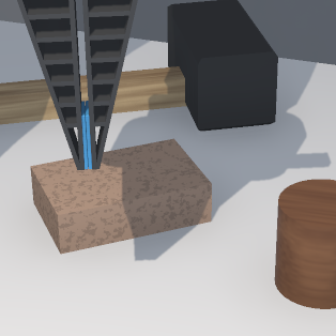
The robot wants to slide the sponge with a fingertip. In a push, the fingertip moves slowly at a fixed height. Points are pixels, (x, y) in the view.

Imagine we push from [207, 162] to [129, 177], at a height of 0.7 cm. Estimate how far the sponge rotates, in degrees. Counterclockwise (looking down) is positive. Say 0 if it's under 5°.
21
